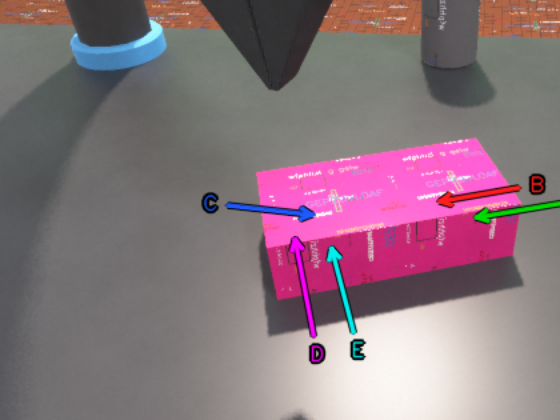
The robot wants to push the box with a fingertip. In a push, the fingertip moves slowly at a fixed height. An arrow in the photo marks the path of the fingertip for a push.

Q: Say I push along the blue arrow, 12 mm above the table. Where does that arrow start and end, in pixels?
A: From (228, 205) to (311, 214)

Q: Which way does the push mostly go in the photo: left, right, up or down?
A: right

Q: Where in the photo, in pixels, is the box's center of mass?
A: (383, 213)

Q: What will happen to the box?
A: It slides along with almost no turn.
